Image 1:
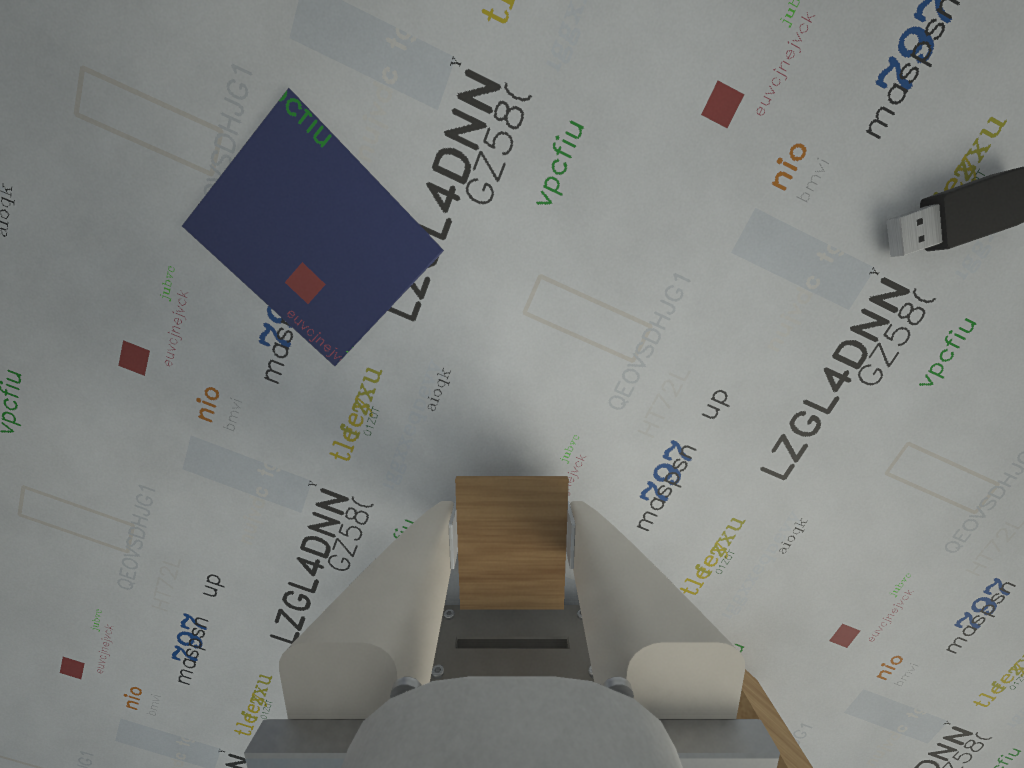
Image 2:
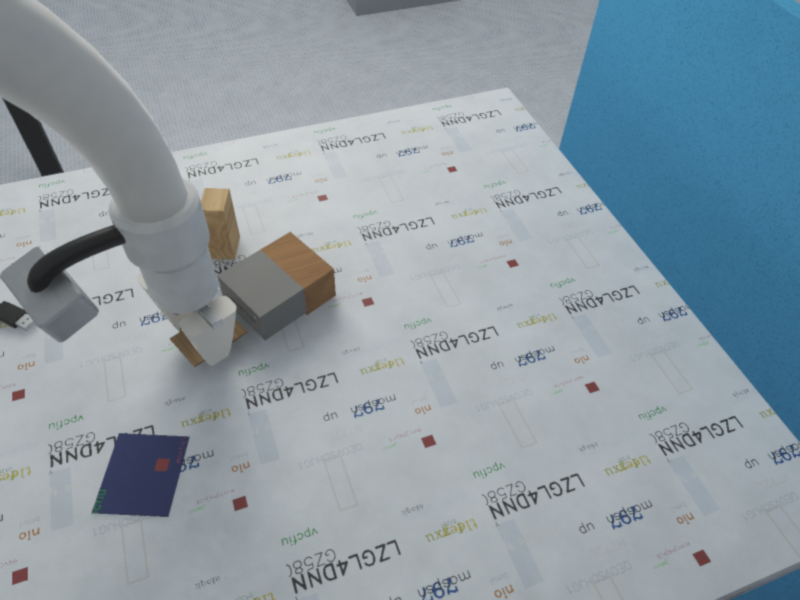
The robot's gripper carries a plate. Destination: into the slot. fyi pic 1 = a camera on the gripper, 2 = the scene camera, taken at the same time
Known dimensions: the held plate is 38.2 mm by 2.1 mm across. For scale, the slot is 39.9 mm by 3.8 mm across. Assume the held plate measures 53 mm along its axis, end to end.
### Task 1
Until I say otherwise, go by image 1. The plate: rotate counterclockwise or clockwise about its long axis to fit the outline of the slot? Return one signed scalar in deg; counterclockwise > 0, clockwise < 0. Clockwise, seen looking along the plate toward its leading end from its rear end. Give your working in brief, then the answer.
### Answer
Across its leading end, its midline runs from [460, 607] to [563, 607]
Matched to the slot, that would run from [460, 607] to [563, 607]
So it's rolled about 0°
Answer: 0

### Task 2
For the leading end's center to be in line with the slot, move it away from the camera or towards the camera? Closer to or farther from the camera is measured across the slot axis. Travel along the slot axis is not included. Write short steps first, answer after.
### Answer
Image 1: leading end at [512, 607], slot at [512, 642]
Image 2: leading end at [234, 318], slot at [241, 308]
Let g be the gap along the axis, d the offset away from image 1's camera, and s the offset to the right in image 1
s ≈ -0.1 mm
In image 1 it looks 10.6 mm out along the axis: 0.67 g + 0.75 d = 10.6
In image 2 it looks 9.6 mm out along the axis: 0.96 g + 0.21 d + 0.16 s = 9.6
Solving: g = 8.6 mm, d = 6.4 mm
Answer: towards
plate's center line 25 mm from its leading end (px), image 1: [512, 549]
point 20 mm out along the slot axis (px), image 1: [512, 595]
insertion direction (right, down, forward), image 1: [0.00, 0.97, 0.23]
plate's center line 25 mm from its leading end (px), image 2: [210, 334]
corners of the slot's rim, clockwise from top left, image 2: [227, 294], [254, 321], [255, 323], [228, 297]
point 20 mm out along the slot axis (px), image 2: [222, 321]
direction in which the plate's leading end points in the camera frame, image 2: [0.72, -0.52, 0.46]
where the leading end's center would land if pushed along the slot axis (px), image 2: [242, 313]
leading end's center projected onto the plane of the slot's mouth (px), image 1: [512, 626]
